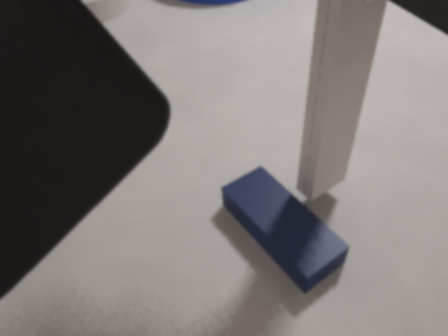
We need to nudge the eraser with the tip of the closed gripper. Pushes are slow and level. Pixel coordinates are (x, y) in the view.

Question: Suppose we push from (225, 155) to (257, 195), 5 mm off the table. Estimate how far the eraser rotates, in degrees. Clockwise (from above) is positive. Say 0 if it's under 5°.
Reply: 0
